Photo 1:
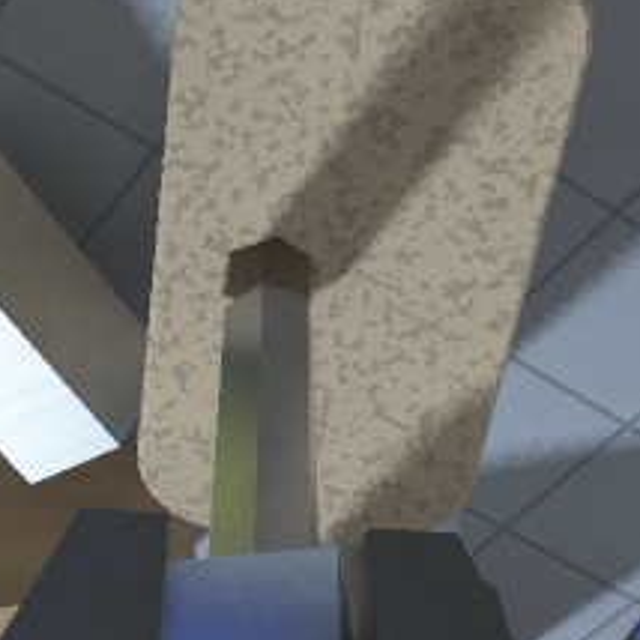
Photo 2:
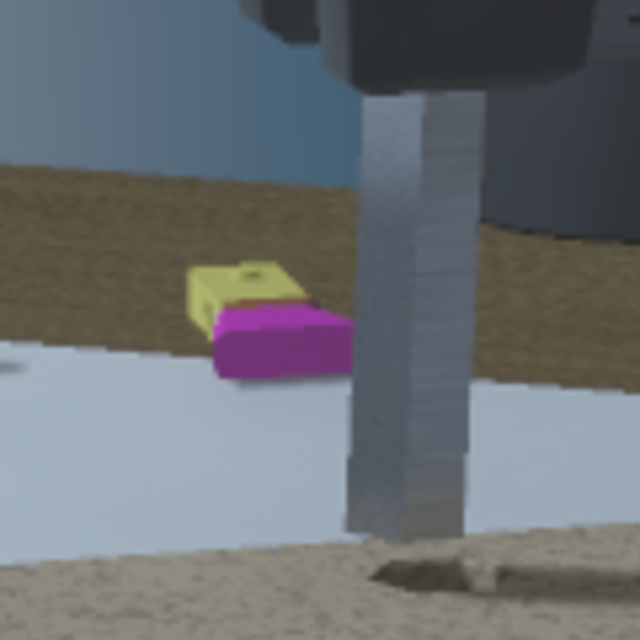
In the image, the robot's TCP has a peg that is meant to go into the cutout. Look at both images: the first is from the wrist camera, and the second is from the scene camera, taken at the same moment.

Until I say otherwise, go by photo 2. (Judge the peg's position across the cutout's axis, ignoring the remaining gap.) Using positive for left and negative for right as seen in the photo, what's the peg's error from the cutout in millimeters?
+2 mm
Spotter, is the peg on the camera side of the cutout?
Yes
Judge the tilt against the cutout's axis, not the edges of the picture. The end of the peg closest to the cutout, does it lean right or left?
It leans left.
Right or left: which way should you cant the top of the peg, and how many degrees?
Left, 3 degrees
